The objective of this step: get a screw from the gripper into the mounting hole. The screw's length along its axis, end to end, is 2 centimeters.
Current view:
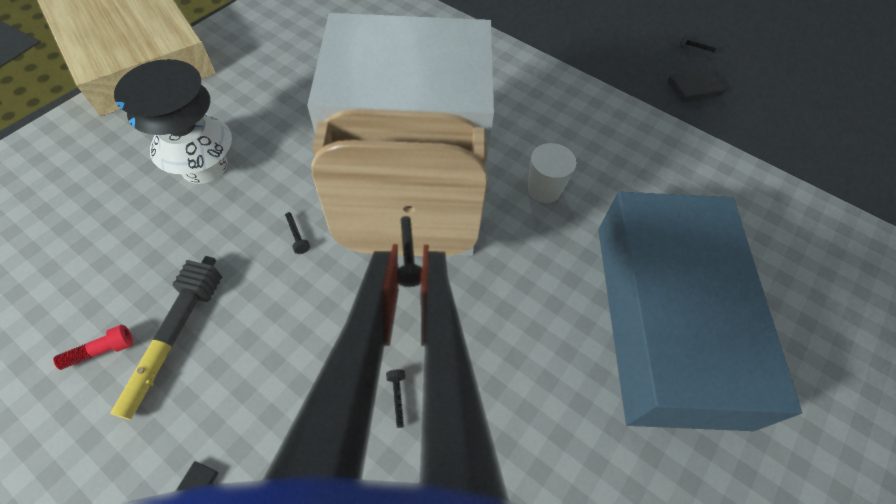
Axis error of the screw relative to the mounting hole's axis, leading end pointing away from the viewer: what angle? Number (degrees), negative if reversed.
5
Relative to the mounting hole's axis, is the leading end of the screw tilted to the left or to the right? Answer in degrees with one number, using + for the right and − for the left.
-7
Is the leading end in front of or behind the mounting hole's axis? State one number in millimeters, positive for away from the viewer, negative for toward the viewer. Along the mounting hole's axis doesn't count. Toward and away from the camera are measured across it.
-21.9
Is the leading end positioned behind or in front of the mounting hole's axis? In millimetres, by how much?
21.9 mm in front
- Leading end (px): (405, 218)
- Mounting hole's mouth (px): (408, 209)
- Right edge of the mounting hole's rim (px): (414, 209)
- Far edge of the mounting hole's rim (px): (408, 212)
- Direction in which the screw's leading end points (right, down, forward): [-0.11, -0.81, 0.58]
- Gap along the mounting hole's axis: 18.9 mm
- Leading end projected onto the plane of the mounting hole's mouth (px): (409, 166)
